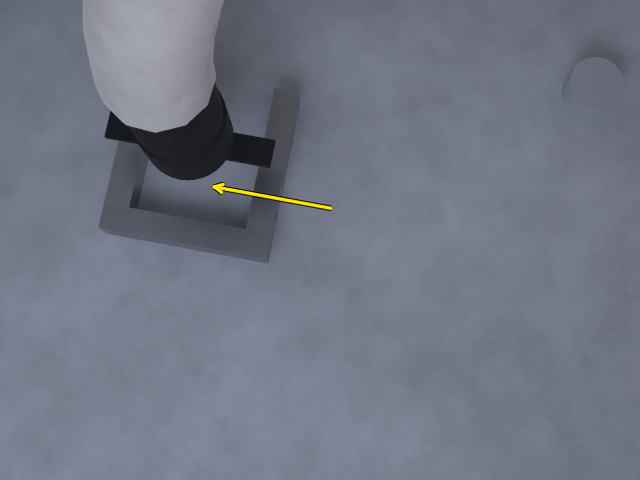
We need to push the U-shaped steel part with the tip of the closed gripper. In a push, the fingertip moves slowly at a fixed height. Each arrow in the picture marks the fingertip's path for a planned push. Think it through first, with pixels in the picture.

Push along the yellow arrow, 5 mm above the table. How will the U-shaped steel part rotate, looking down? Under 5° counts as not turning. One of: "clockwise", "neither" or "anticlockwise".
Center of mass: [198, 181]
Path: [330, 208] to [214, 186]
The line of the push goes through the center of mass.
That leaves almost no lever to turn it.
Answer: neither
